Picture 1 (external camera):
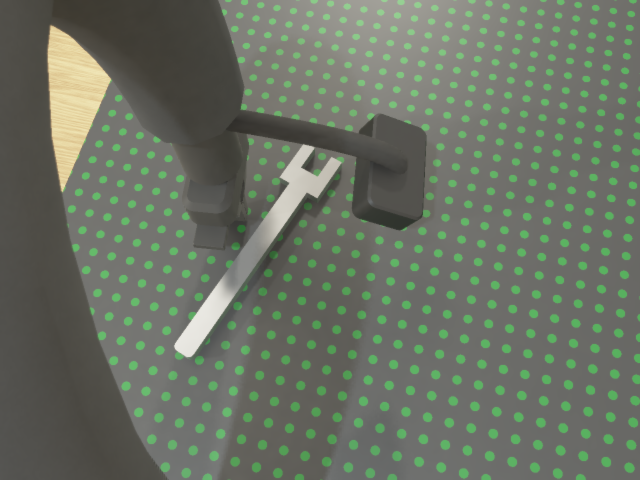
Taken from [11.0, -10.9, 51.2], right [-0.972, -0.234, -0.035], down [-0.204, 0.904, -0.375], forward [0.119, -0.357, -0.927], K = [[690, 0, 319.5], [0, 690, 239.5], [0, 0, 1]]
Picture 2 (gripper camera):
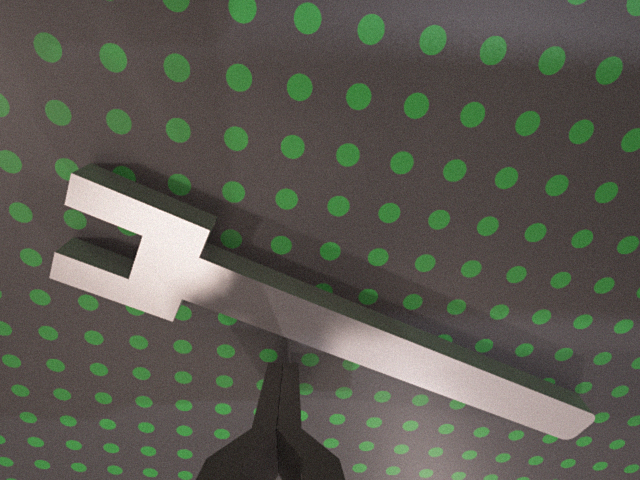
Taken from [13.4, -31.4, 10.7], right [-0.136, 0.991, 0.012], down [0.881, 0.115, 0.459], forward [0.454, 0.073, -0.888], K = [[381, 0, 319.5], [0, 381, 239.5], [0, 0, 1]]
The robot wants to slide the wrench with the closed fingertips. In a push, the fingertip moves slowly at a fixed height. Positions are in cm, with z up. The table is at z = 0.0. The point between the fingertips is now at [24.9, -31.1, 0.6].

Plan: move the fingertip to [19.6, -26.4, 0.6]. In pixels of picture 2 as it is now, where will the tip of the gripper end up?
[443, 281]

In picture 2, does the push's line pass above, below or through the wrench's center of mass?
Below it

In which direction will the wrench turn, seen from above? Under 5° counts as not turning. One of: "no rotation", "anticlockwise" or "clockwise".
anticlockwise
